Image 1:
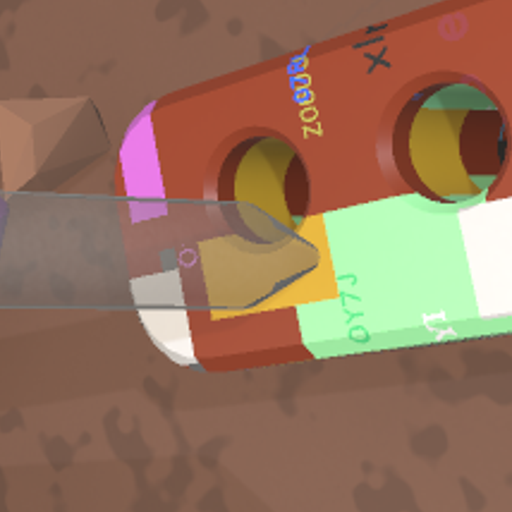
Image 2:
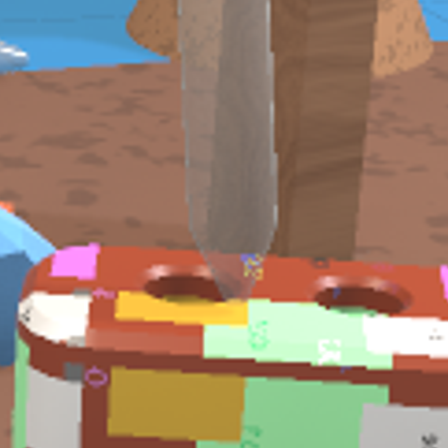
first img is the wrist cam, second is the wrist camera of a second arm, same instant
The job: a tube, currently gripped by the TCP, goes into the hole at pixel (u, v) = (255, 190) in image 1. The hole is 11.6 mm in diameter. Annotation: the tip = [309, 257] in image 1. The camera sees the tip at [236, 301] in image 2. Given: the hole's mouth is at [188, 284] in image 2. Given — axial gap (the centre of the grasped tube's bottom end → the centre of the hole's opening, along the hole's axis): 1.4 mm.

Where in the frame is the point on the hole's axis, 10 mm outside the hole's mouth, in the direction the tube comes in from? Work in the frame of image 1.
[193, 191]
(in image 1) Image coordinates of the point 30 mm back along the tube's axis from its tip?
[76, 251]
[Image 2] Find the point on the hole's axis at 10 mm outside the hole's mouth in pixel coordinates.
[193, 208]
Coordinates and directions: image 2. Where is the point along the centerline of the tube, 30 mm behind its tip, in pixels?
[226, 57]
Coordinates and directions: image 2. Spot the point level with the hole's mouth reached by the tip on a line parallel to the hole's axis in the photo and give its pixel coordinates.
[235, 312]
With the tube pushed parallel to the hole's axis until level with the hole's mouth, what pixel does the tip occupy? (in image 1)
[318, 256]
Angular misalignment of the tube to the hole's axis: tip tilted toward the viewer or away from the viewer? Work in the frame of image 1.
toward
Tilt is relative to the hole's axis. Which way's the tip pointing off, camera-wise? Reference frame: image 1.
Toward the camera.
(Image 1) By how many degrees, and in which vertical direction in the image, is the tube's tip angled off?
3° down
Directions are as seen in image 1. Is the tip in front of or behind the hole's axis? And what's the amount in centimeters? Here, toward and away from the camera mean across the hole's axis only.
in front, 0.71 cm
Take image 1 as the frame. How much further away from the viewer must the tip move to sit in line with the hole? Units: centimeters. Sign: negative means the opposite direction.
0.71
